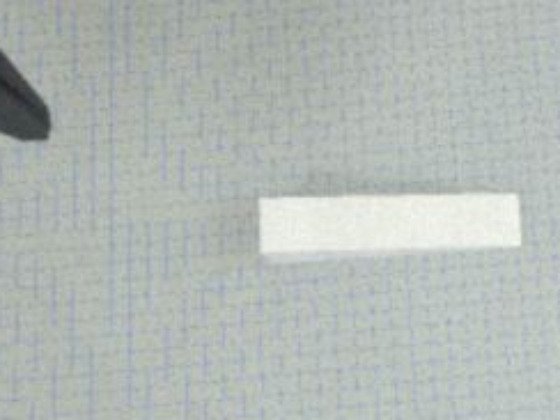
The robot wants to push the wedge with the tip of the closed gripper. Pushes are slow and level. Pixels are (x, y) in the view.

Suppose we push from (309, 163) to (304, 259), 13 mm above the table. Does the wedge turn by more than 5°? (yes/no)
yes
